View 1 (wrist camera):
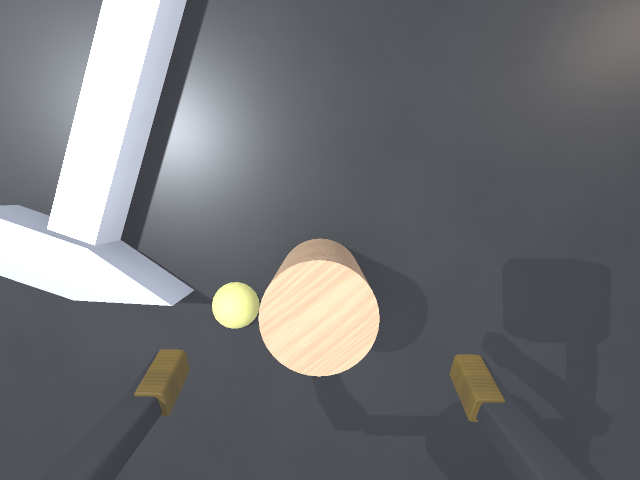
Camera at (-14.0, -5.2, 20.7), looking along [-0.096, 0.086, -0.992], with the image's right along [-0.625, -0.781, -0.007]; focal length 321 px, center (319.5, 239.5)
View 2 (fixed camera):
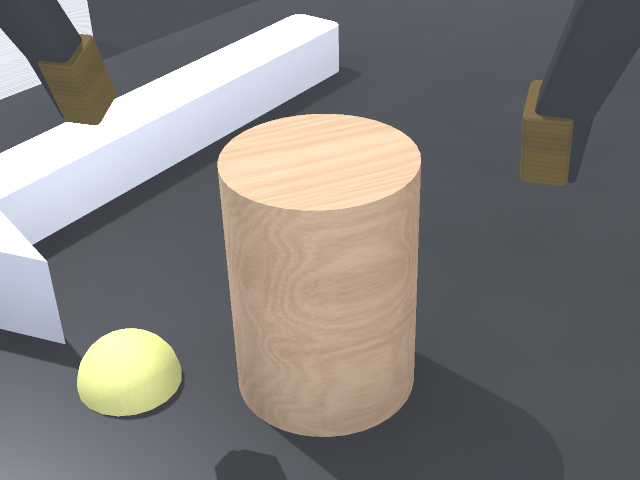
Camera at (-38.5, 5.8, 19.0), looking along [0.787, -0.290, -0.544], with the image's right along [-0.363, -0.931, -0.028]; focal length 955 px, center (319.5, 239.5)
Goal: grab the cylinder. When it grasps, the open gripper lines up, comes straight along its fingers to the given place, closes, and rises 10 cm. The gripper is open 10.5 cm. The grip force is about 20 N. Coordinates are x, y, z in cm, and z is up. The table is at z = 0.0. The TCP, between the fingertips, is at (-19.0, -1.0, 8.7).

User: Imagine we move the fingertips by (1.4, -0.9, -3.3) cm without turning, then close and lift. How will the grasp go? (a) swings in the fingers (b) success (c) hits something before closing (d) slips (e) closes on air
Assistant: b

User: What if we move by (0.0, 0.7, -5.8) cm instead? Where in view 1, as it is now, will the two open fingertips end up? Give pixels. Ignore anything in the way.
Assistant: (220, 317) and (401, 320)

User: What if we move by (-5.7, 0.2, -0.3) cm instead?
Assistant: (276, 459) and (524, 464)

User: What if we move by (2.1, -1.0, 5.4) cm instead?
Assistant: (58, 385) and (532, 394)
